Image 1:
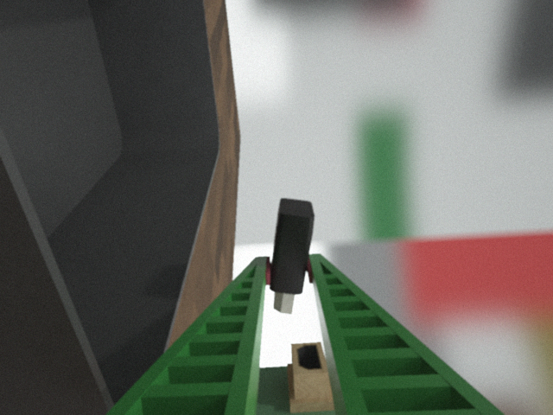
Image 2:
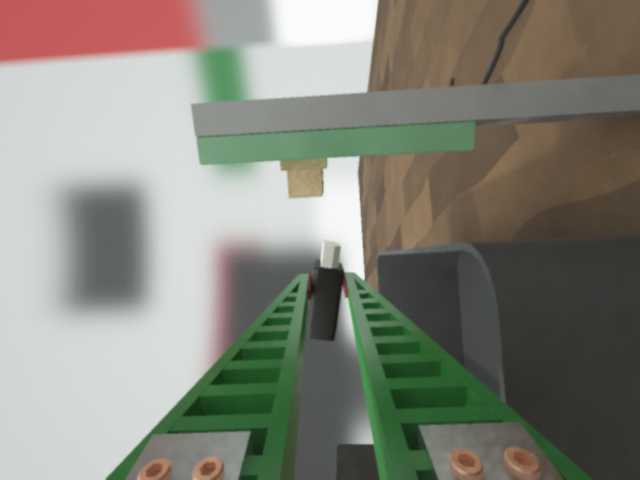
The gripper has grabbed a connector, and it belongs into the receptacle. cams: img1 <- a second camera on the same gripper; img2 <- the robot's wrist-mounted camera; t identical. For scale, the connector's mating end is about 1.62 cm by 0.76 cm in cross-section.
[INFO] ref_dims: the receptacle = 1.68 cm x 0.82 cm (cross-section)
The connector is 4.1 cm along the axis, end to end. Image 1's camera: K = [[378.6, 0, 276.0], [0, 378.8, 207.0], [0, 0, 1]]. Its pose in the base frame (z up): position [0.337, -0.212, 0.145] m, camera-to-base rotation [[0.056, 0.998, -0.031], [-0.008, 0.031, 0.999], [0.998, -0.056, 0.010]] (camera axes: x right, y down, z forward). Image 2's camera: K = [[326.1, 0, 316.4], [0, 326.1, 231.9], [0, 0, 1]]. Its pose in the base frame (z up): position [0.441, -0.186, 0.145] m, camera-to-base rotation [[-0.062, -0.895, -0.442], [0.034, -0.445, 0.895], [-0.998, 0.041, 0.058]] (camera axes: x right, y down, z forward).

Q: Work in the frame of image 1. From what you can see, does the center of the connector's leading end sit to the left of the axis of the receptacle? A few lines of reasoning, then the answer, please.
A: Tip at (282, 302), receptacle at (308, 356)
Gap along the axis ≈ 23.0 mm
Pushed straight in, it lands at (285, 353)
Its miss has a component of 23.0 px left
Scale that way ≈ 2.41 px/mm
Offset = 23.0 / 2.41 = 9.5 mm
Answer: yes
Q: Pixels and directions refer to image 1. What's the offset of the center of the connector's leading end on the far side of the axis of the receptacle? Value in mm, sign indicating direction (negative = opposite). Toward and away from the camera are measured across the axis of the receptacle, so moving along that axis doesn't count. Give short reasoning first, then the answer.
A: Image 1: tip at (282, 302), receptacle at (308, 356)
Image 2: tip at (332, 243), receptacle at (307, 194)
Let g be the gap along the axis, d the offset away from image 1's camera, and s the offset to the right in image 1
s ≈ -9.5 mm
In image 1 it looks 20.7 mm out along the axis: 0.84 g + 0.54 d + 0.02 s = 20.7
In image 2 it looks 22.5 mm out along the axis: 0.99 g - 0.12 d = 22.5
Solving: g = 23.1 mm, d = 2.8 mm
Answer: 2.8
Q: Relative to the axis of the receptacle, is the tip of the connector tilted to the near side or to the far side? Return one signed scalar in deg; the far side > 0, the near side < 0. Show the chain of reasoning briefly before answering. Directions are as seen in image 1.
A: Tip at (282, 302)
30 mm back along its center line: (292, 235)
If it were straight, that would be at (278, 231)
The difference has a component of 2.6 px to the near side
At about 0.66 px/mm, that's 2.6 / 0.66 = 3.9 mm
Its tail end leans asin(3.9 / 30) = 7° that way, so its tip points to the far side
Answer: 7
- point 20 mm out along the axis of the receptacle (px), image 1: (306, 311)
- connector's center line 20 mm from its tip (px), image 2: (326, 286)
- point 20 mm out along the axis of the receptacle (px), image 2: (310, 239)
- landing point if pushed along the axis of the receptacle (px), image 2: (329, 192)
